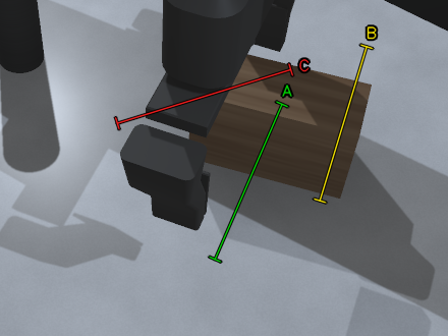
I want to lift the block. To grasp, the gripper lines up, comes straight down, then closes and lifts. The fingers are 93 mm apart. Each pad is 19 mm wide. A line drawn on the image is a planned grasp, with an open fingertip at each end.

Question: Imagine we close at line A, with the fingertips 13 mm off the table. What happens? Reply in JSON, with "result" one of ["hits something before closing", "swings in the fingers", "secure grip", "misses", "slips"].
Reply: {"result": "secure grip"}
